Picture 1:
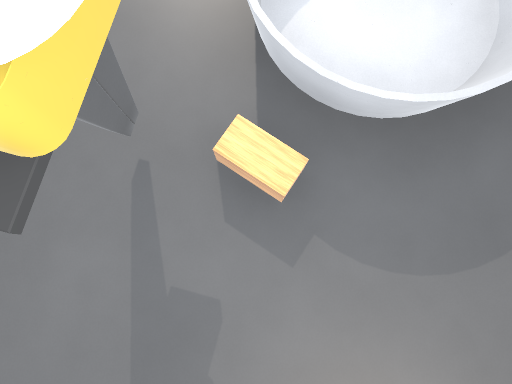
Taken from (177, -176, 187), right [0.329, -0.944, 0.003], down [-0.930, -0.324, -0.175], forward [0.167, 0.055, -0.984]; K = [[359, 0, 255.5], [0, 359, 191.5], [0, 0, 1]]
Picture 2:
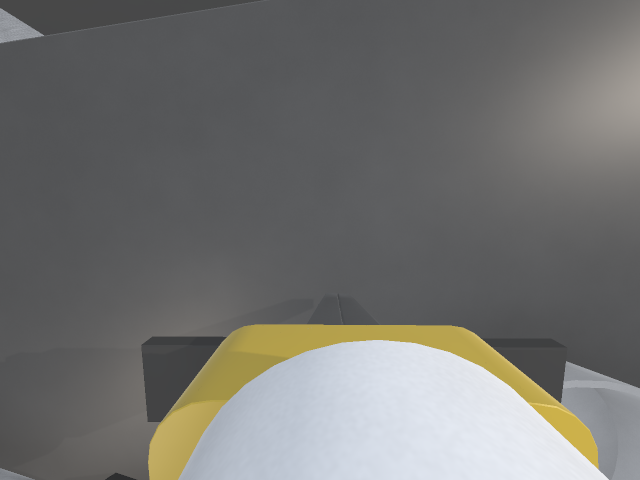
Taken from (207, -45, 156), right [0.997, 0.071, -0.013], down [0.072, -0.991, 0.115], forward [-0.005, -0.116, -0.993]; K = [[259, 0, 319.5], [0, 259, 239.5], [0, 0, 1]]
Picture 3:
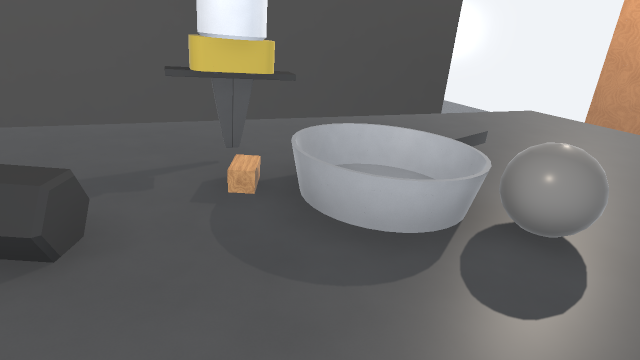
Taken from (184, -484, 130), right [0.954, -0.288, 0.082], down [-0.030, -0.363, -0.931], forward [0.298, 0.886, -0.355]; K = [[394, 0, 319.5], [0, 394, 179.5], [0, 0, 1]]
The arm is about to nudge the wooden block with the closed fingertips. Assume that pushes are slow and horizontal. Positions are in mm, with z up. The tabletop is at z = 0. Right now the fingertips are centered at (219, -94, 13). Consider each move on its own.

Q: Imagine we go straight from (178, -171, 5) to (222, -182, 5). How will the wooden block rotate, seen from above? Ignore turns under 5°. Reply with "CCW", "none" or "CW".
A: CCW

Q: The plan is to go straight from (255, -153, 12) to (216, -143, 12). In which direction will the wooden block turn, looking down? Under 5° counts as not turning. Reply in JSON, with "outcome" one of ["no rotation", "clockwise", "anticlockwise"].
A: {"outcome": "anticlockwise"}

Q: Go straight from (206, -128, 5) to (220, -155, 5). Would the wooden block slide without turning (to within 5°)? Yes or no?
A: No

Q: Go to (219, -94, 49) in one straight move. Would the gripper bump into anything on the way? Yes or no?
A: No

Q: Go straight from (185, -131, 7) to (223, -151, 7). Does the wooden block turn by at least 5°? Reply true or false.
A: true
